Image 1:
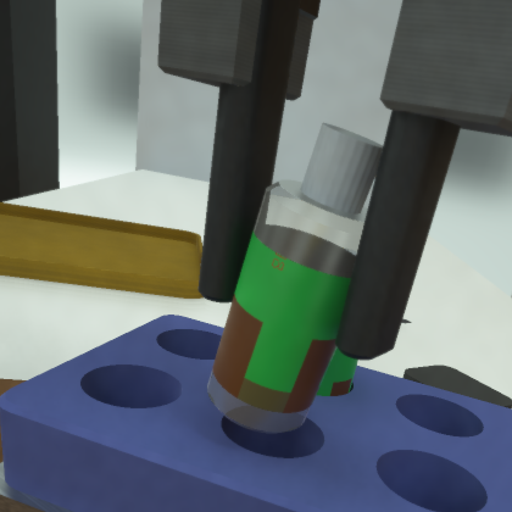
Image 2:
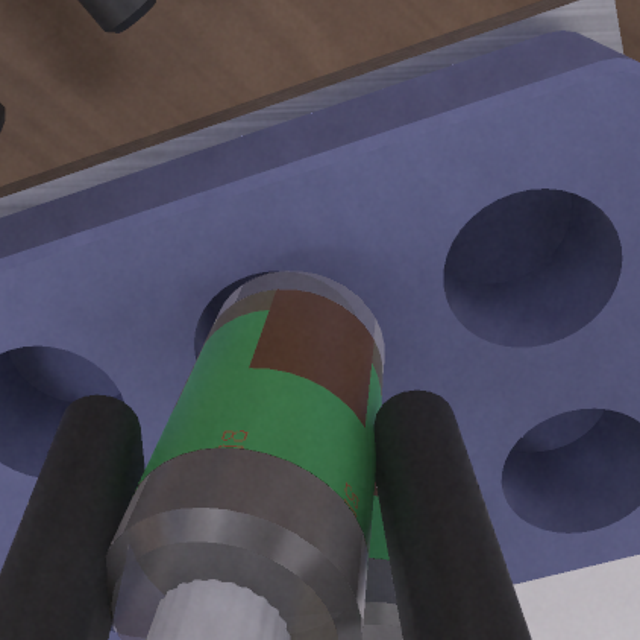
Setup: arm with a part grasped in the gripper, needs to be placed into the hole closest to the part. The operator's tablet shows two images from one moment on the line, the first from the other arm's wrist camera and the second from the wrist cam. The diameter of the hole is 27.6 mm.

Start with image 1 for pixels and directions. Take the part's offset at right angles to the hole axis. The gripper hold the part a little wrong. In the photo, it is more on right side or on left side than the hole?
Left side
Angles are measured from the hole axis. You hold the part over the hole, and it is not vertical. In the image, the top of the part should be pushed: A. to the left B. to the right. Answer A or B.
A
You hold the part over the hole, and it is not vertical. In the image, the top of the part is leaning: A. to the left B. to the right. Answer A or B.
B
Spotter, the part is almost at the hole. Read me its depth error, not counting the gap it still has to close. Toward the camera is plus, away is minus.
+2.9 mm
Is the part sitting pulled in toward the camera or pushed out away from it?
Pulled in toward the camera, 2.9 mm.
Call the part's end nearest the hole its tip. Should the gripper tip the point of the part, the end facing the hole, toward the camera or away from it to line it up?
Toward the camera
